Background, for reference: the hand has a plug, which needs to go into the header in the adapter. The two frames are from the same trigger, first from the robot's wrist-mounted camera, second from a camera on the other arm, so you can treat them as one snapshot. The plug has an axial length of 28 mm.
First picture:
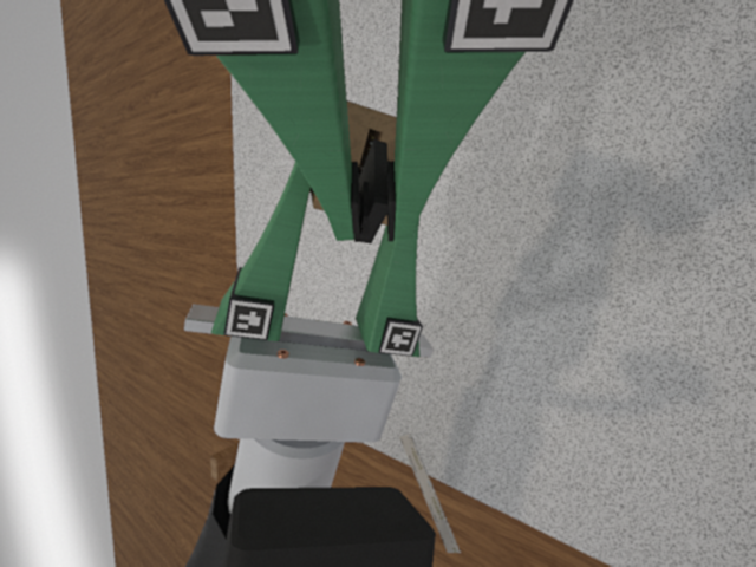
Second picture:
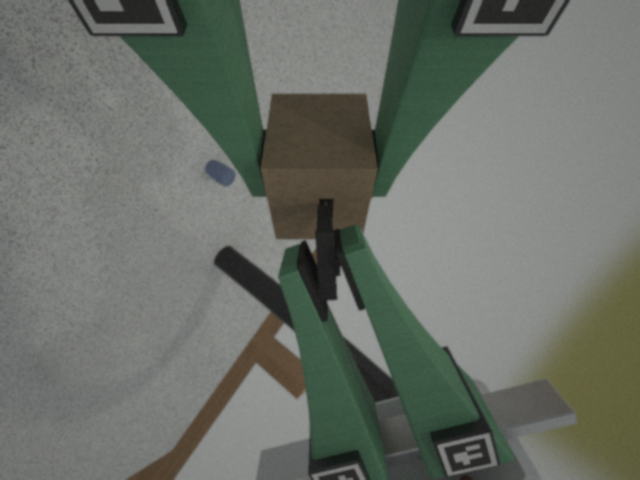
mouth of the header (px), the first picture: [368, 158]
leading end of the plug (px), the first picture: [372, 161]
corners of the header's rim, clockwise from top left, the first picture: [369, 128], [382, 132], [367, 185], [354, 182]
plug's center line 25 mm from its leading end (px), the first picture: [372, 218]
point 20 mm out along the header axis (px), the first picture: [379, 169]
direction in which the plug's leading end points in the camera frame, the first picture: [-0.02, -0.87, 0.49]
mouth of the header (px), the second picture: [325, 215]
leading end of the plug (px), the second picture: [325, 230]
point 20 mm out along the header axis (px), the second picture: [326, 265]
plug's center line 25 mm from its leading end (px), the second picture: [326, 263]
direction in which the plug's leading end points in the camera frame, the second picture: [0.01, -0.38, 0.93]
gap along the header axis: 6.4 mm
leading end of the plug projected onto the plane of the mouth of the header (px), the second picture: [325, 215]
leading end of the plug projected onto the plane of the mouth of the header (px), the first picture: [368, 158]
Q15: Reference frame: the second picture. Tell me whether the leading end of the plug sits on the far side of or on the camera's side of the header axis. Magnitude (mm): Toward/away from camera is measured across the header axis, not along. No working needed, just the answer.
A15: 0.0 mm
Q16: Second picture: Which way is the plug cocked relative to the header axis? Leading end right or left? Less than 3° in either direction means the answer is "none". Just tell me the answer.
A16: none
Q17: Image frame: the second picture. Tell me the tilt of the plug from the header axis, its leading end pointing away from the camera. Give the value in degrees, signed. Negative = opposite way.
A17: +34
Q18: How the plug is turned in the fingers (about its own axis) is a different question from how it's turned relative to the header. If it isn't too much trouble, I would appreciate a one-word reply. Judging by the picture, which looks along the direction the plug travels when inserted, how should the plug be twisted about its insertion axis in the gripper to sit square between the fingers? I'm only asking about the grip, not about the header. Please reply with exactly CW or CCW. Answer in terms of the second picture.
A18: CCW
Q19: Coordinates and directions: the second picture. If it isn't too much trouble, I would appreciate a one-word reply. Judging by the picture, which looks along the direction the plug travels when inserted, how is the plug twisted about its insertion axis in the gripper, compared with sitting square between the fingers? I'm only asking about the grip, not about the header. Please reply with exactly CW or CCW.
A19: CW
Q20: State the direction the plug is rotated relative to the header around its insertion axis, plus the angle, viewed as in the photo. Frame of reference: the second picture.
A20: counterclockwise, 4°
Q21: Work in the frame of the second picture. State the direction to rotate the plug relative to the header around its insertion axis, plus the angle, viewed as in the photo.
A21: clockwise, 4°
